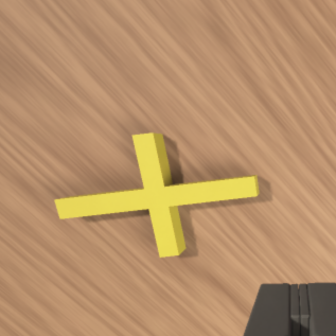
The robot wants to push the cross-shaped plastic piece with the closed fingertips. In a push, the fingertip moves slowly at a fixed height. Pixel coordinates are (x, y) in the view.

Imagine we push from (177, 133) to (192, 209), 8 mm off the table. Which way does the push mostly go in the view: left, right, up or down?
down

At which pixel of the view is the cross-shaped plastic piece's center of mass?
(161, 196)

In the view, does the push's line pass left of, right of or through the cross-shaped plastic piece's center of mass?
Right of it

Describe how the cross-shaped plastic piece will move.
It slides, and turns clockwise by about 20° (seen from above).
